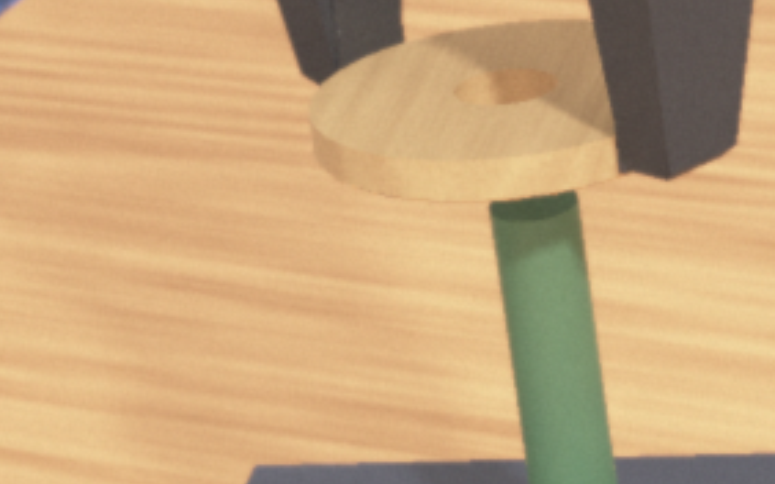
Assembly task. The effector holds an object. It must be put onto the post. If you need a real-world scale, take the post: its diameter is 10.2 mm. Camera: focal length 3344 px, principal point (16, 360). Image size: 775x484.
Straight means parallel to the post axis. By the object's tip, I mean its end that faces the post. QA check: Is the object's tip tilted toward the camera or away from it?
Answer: The tip is tilted 2° toward the camera.

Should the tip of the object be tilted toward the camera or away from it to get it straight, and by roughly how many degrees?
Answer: Away from the camera, 2°

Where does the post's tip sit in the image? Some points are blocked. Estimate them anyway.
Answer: (533, 202)

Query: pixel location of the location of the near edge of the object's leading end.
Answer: (520, 199)

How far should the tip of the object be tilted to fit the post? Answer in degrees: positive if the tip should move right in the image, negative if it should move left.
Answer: +2°

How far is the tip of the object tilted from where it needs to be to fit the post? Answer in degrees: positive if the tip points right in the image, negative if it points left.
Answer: -2°

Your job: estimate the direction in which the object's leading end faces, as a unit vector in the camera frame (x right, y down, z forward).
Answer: [0.16, 0.91, 0.39]

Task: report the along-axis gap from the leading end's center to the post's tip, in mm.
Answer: 10 mm

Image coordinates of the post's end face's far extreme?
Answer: (530, 184)

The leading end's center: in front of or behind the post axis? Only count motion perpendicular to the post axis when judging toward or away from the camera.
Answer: in front

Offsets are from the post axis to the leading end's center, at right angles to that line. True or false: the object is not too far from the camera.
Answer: True

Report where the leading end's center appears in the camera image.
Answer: (509, 127)

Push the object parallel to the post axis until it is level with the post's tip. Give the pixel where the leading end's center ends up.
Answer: (521, 208)

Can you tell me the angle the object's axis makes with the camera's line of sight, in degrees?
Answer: 70°
